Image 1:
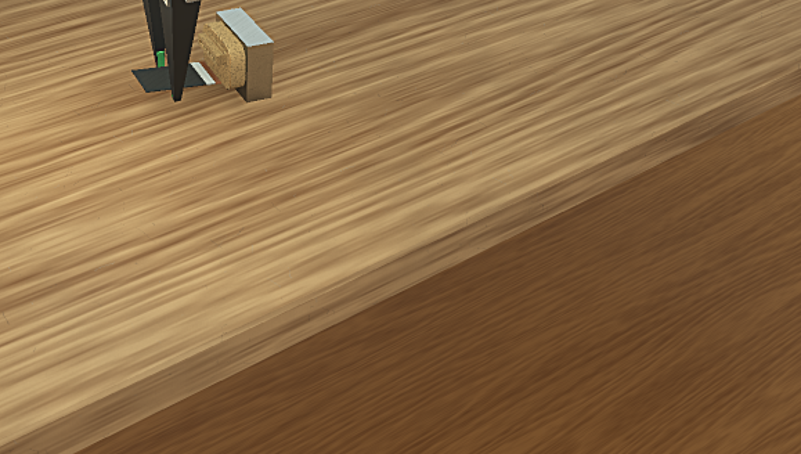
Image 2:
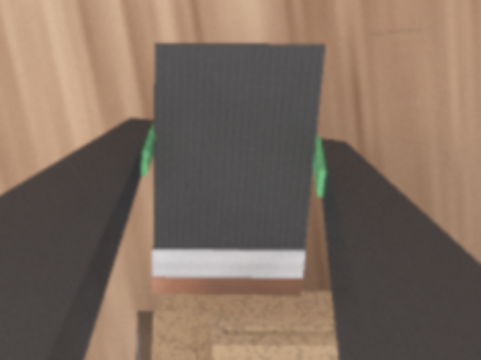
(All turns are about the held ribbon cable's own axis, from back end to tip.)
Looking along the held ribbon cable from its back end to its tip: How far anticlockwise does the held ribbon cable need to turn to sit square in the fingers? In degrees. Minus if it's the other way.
-8
